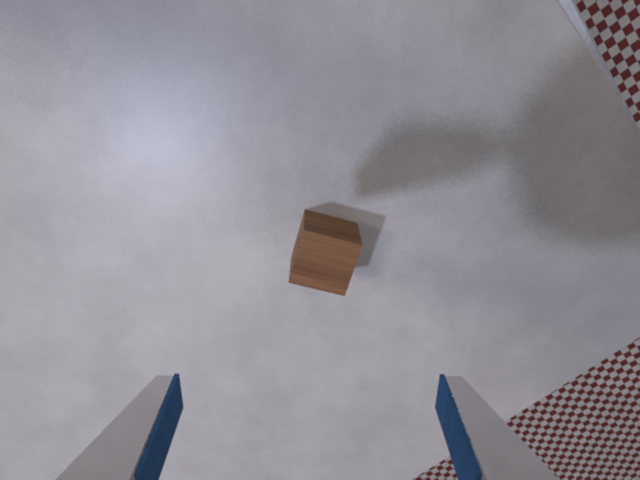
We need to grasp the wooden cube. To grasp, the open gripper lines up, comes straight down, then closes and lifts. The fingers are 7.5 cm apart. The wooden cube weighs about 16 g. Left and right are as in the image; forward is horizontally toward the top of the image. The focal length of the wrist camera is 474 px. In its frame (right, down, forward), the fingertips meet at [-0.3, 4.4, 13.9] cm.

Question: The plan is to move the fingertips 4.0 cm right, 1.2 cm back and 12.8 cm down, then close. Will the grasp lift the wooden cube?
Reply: No.

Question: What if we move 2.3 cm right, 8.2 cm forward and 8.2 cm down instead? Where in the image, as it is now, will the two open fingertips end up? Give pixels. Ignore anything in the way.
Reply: [269, 70] and [465, 73]

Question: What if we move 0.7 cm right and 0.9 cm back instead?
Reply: [208, 414] and [456, 414]

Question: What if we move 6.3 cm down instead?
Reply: [220, 284] and [400, 285]

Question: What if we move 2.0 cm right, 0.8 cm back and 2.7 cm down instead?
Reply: [260, 353] and [473, 354]

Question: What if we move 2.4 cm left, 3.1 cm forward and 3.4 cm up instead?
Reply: [0, 385] and [373, 386]

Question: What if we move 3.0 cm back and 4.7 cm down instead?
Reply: [219, 367] and [402, 368]
